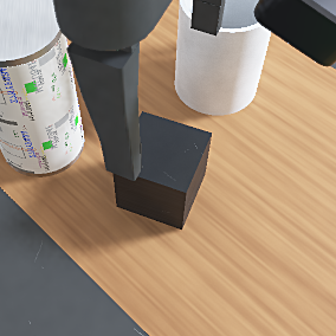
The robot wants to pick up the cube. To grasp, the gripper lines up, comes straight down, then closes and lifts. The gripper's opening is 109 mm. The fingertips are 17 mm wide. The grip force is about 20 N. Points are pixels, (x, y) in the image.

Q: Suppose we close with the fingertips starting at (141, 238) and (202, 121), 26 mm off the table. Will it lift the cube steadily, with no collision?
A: Yes.
